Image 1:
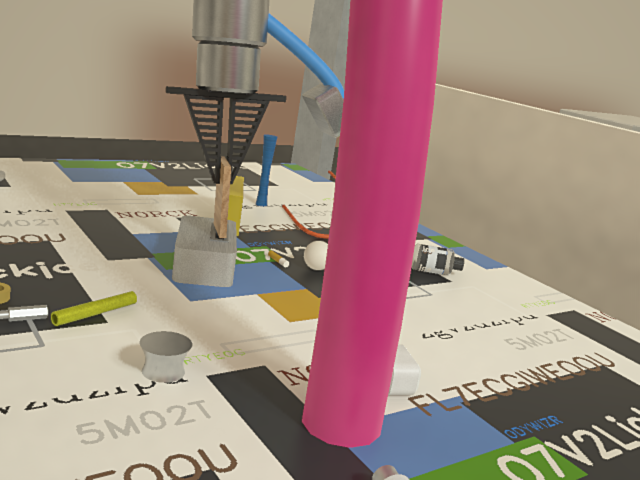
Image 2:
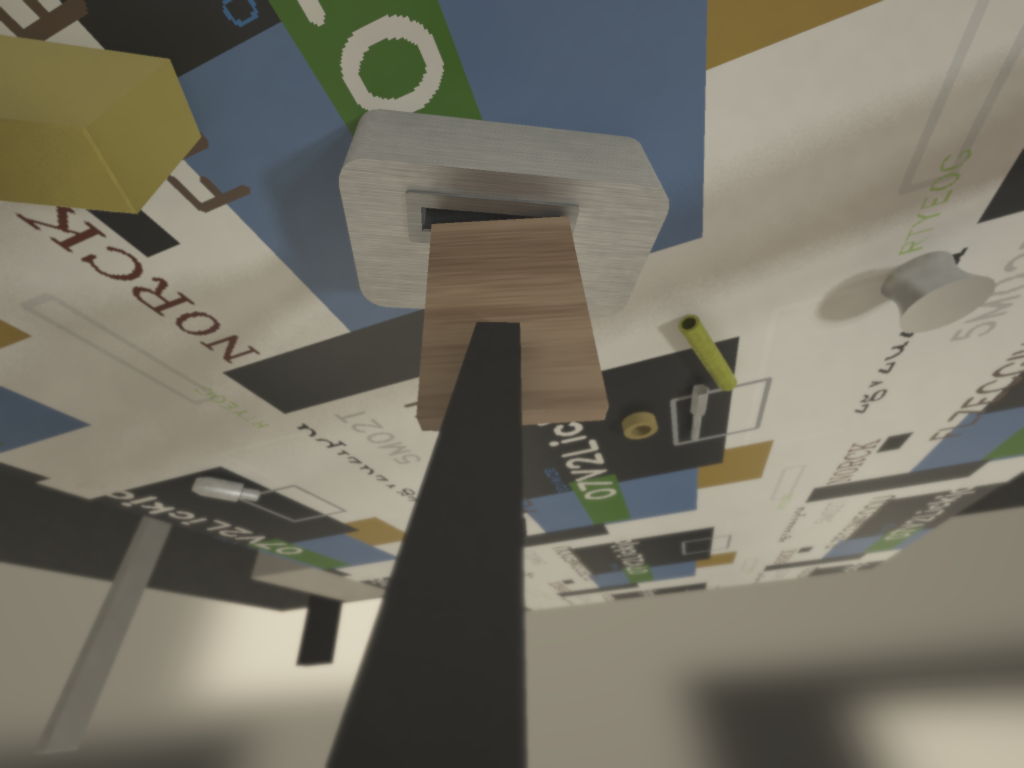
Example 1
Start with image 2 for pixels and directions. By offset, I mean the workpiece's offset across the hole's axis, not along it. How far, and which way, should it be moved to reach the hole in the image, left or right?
2.3 mm left

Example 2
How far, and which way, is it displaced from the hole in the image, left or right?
2.3 mm right

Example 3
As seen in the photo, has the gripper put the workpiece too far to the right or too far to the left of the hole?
It has put it too far to the right.

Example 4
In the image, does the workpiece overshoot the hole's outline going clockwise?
No.

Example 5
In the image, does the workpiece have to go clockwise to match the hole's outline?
Yes.

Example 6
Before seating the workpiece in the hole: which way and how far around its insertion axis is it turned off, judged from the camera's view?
counterclockwise 9°

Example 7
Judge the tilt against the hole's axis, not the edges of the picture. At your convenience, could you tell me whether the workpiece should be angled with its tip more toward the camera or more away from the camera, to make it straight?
Away

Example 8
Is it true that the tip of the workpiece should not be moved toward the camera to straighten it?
Yes

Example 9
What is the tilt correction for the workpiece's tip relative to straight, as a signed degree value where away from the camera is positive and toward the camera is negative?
+3°
